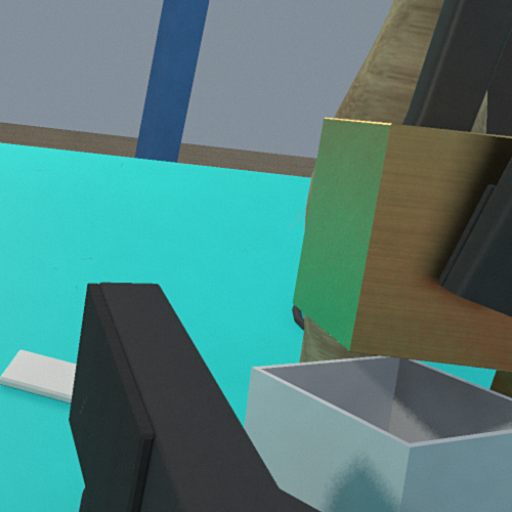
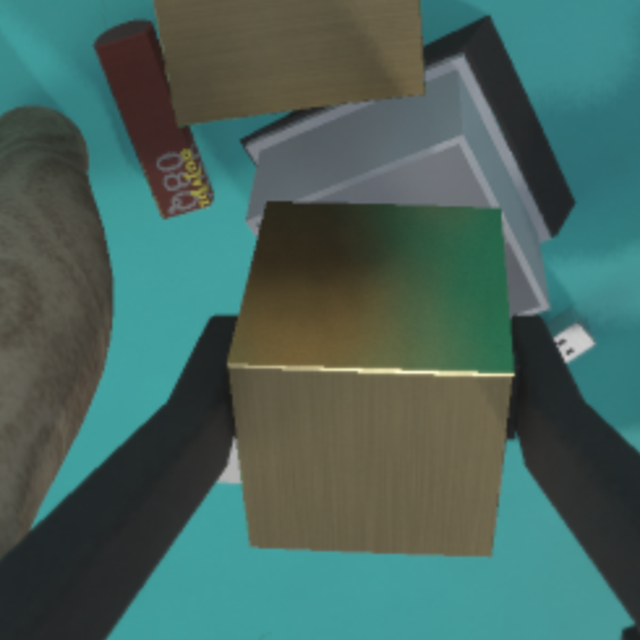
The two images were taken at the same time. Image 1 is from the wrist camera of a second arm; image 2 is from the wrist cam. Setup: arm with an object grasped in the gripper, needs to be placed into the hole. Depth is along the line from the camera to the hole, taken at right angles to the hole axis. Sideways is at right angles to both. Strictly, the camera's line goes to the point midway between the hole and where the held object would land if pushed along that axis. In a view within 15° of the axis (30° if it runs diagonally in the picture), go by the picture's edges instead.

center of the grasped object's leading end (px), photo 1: (413, 337)
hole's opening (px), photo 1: (404, 393)
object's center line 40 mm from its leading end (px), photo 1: (453, 133)
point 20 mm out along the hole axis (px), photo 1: (420, 294)
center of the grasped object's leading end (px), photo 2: (382, 296)
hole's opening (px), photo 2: (402, 265)
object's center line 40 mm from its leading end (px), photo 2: (370, 468)
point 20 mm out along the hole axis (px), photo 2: (402, 341)
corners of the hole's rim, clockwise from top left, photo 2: (255, 224), (458, 143), (540, 306), (354, 369)
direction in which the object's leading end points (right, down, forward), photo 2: [0.05, -0.65, 0.76]
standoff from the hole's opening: 10.6 mm
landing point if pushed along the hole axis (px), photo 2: (383, 258)
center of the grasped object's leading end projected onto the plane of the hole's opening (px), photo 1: (405, 388)
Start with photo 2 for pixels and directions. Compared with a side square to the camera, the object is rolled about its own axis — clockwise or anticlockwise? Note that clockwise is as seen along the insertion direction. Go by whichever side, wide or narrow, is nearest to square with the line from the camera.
anticlockwise
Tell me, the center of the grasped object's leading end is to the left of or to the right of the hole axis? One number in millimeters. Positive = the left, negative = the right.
3.4
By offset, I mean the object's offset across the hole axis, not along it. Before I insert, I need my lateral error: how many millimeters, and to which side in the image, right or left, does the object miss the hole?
3.4 mm, left
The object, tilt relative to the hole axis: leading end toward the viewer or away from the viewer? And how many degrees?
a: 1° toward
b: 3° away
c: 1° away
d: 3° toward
b
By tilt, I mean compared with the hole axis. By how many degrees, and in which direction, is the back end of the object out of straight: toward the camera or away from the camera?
3°, toward the camera
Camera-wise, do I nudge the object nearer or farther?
farther
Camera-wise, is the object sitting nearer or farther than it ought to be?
nearer
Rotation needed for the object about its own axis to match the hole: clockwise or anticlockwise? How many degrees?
anticlockwise, 26°
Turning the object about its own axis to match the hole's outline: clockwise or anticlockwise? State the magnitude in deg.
anticlockwise, 26°
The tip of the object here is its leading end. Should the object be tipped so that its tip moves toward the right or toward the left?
Its tip should move toward the left.
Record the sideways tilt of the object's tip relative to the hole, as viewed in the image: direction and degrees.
Right, 2°
